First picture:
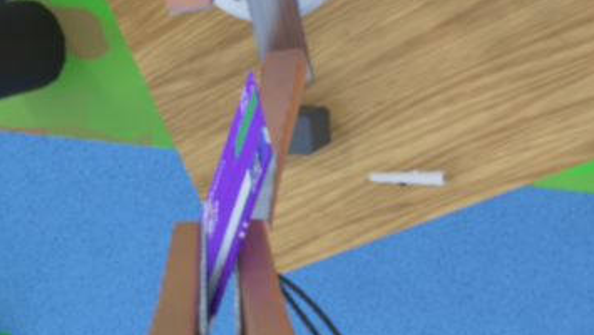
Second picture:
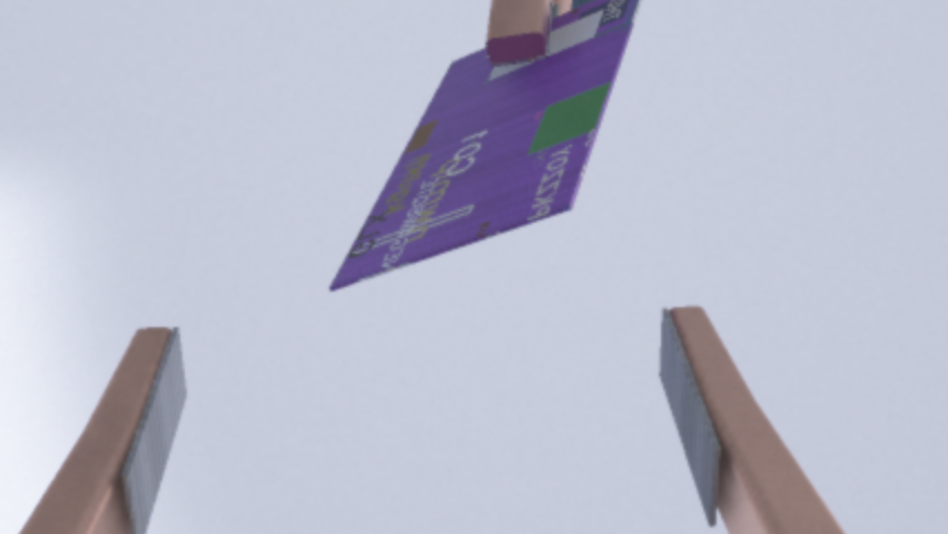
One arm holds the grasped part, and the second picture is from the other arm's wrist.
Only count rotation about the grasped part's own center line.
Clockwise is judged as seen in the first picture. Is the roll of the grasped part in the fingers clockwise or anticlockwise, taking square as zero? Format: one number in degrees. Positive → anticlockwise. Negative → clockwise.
-20
